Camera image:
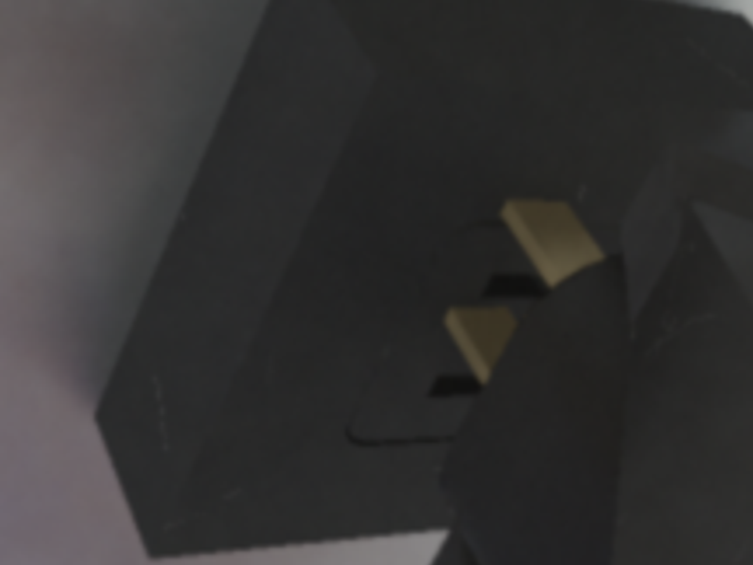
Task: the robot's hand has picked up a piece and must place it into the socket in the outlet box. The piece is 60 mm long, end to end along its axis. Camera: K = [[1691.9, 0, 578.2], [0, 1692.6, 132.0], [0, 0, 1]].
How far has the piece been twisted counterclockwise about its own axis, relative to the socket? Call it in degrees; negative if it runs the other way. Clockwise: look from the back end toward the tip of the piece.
+1
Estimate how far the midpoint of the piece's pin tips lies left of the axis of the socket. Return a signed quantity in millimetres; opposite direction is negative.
-4.6
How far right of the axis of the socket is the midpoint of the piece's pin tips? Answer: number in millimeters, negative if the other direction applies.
+4.6
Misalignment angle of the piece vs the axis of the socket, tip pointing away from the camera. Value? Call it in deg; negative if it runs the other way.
-1
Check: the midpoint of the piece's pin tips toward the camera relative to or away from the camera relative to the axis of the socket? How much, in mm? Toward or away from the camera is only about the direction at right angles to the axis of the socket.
9.5 mm toward
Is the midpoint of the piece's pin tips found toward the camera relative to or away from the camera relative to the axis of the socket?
toward
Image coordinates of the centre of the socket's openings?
(492, 336)
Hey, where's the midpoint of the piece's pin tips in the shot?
(502, 259)
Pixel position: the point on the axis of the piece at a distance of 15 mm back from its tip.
(581, 379)
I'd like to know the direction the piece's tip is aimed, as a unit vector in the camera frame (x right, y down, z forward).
[-0.47, -0.62, 0.63]
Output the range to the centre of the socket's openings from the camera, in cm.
15.9 cm
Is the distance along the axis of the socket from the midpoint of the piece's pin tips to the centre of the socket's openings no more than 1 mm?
yes
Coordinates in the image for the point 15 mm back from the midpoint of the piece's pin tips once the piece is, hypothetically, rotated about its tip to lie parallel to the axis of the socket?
(579, 378)
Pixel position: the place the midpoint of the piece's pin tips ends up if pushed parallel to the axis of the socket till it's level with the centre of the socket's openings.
(501, 257)
